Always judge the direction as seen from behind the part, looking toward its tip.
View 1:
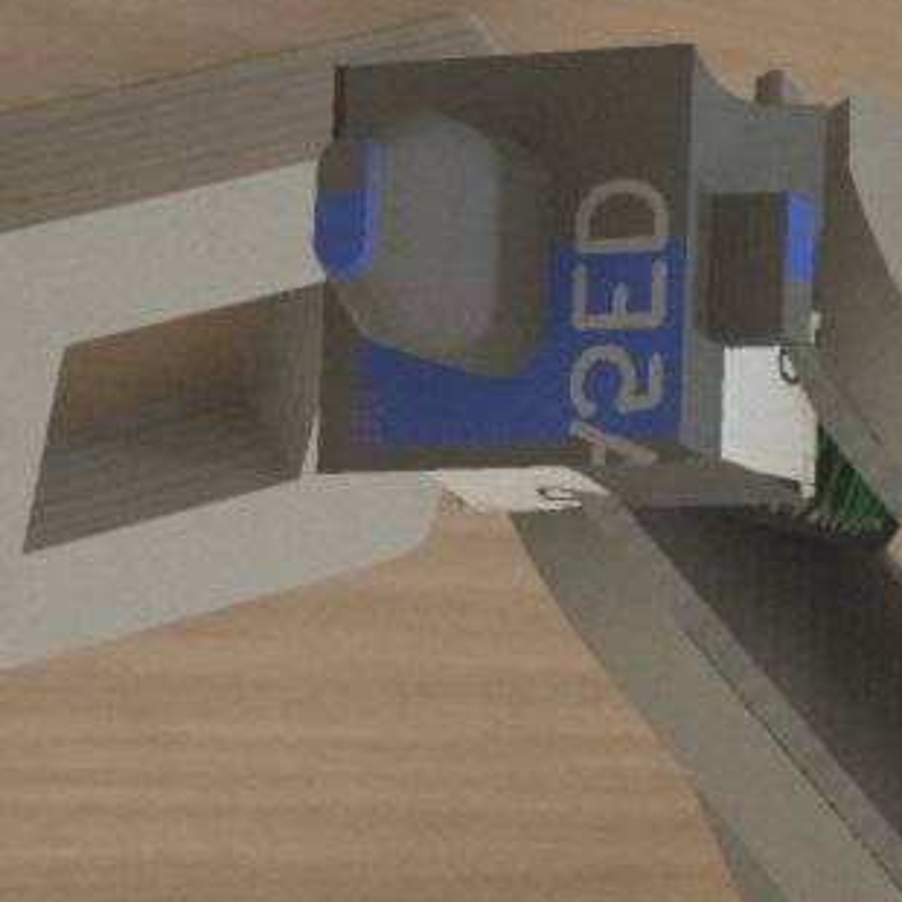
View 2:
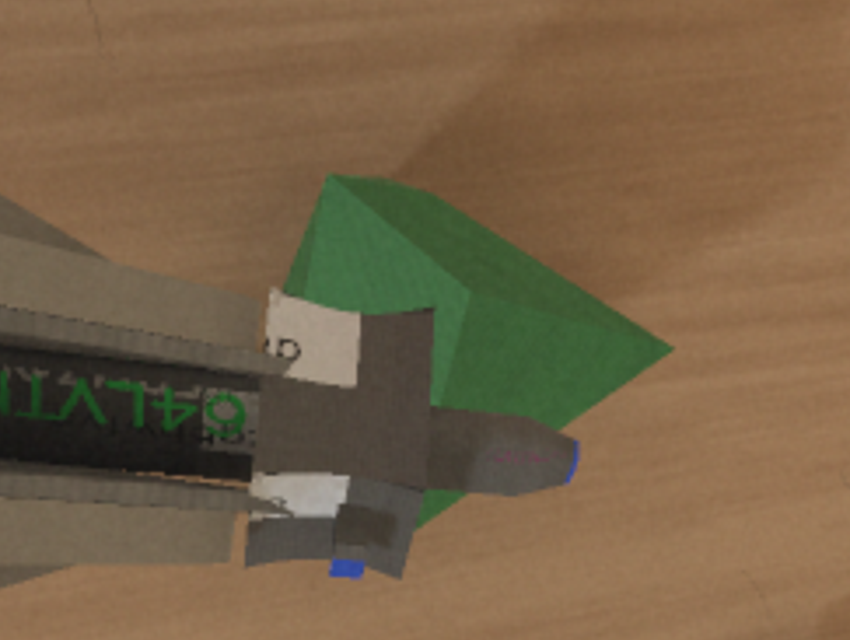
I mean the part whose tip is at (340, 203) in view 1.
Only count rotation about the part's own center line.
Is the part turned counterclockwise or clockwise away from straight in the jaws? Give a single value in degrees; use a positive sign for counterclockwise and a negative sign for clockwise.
29

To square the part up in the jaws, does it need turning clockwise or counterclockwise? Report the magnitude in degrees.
29° clockwise
